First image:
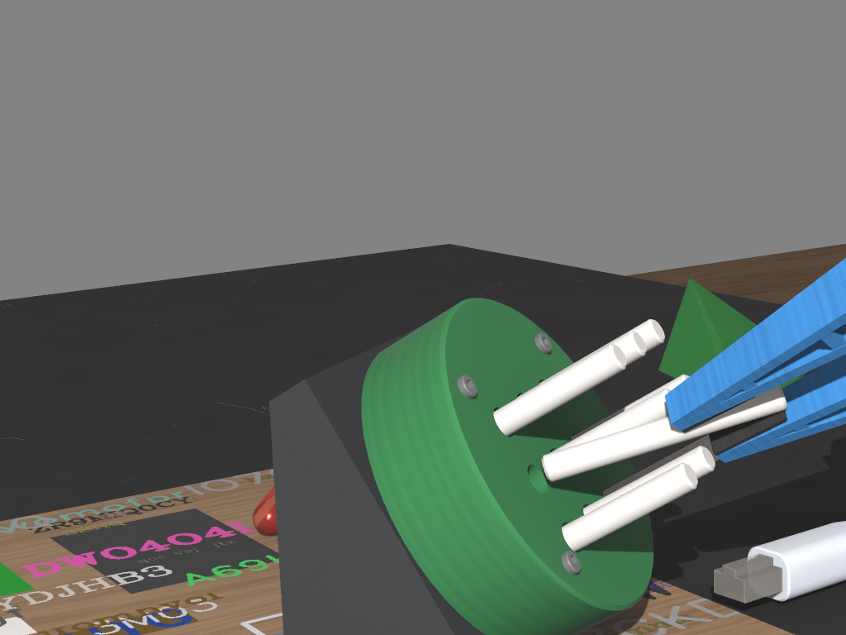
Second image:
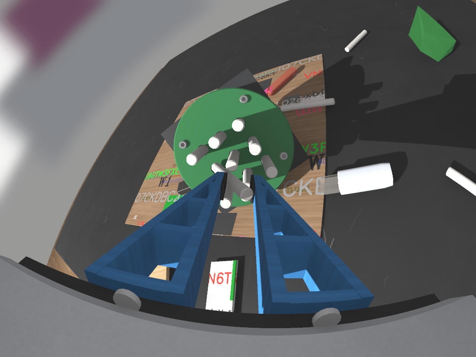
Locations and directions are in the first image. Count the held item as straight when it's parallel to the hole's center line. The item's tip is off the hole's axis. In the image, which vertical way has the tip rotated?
Up
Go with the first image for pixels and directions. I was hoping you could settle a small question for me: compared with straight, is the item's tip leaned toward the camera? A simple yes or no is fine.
Yes
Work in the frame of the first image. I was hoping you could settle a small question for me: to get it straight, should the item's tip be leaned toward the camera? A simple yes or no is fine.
No
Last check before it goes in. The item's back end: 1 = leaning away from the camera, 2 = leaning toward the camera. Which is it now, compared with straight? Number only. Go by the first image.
1
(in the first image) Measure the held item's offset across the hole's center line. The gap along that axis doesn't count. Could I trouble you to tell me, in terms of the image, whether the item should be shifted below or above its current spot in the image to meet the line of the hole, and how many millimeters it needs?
Below, 1.3 mm
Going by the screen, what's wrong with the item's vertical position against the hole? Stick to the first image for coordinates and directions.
It's high
